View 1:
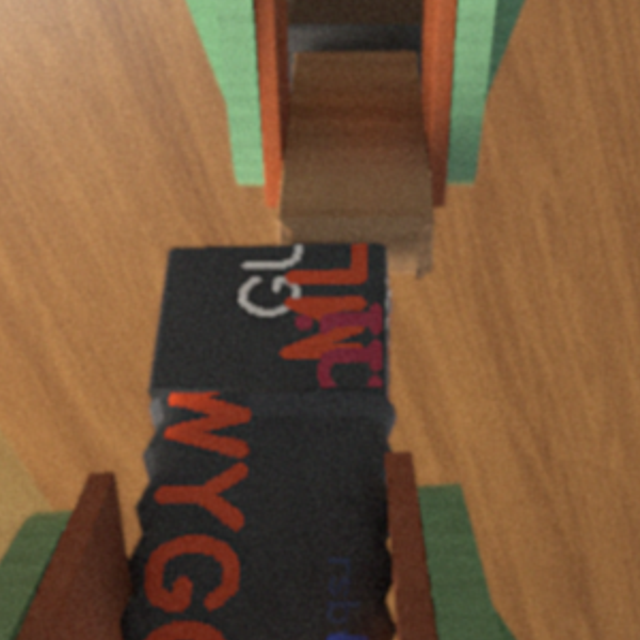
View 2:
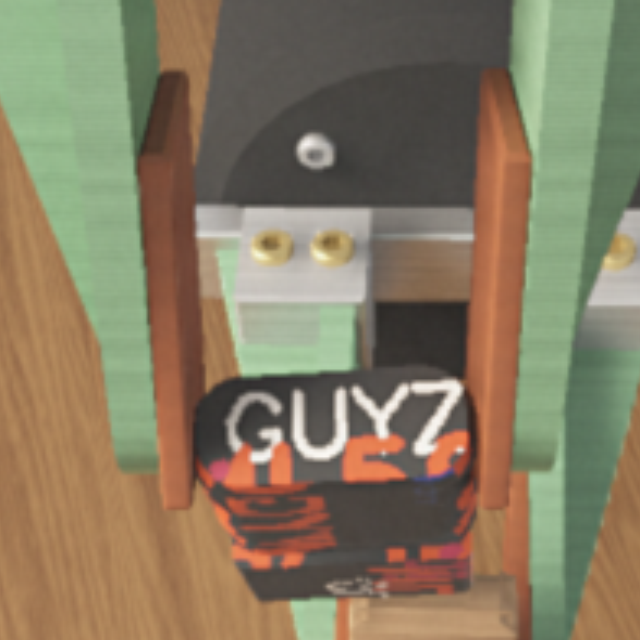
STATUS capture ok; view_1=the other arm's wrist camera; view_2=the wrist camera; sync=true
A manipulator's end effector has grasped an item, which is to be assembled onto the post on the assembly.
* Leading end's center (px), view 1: x=283, y=274
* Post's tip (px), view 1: x=355, y=256
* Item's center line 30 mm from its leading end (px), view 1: x=262, y=566
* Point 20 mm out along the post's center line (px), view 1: x=355, y=383
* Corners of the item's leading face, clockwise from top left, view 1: x=166, y=245, x=386, y=240, x=391, y=302, x=191, y=305
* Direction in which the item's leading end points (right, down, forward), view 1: [0.02, -0.82, 0.57]
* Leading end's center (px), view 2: x=360, y=539
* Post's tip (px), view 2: x=433, y=593
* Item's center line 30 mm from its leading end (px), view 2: x=337, y=453
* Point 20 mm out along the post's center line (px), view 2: x=435, y=477
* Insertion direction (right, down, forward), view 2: [0.05, 0.61, 0.79]
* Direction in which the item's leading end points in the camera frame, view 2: [0.09, 0.28, 0.96]
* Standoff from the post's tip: 6 mm
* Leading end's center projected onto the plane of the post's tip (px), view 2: x=362, y=573
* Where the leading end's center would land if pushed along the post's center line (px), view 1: x=286, y=240

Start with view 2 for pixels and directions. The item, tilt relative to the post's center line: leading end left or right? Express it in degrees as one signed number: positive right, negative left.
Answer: +2

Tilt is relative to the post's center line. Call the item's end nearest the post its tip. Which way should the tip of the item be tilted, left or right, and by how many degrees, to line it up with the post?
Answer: Left, 2 degrees

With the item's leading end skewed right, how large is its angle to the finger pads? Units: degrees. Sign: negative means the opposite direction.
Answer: +4

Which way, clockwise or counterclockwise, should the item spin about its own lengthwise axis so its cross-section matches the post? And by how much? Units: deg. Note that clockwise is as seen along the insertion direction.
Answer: Clockwise, 4°

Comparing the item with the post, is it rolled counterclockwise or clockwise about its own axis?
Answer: Counterclockwise

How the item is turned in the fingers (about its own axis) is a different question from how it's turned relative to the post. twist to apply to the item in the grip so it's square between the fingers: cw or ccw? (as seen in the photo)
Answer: cw

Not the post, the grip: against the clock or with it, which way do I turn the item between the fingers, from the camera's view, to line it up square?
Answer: with

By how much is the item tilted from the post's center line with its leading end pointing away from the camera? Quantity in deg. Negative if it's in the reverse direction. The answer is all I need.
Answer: +21

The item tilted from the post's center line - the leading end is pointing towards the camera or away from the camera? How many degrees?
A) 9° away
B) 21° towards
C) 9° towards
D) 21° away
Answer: D

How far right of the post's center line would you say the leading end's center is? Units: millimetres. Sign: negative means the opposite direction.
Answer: -7

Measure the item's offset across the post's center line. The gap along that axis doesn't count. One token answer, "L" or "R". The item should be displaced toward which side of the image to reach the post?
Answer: R

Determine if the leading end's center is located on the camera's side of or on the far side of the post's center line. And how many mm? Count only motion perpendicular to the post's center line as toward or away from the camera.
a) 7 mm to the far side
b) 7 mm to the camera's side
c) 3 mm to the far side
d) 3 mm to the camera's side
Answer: c

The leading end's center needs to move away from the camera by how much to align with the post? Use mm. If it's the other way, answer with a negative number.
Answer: -3

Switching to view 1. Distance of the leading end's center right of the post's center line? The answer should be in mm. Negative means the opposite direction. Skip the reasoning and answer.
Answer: -8
